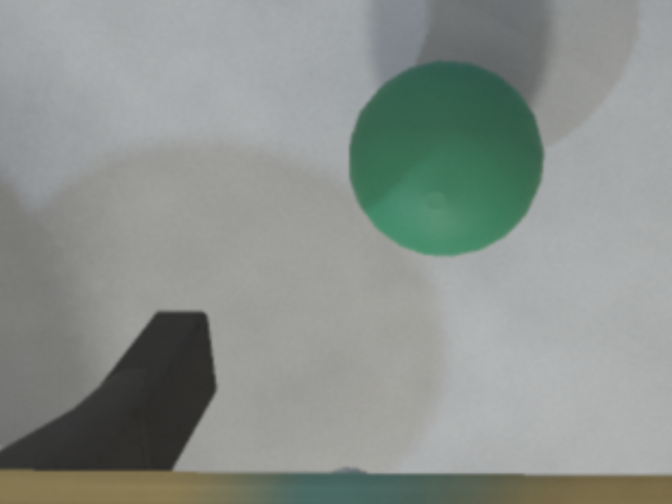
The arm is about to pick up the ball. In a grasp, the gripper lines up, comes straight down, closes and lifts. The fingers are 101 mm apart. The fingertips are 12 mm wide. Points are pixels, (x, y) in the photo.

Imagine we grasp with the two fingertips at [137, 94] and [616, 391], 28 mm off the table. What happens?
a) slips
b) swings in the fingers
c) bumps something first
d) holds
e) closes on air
a
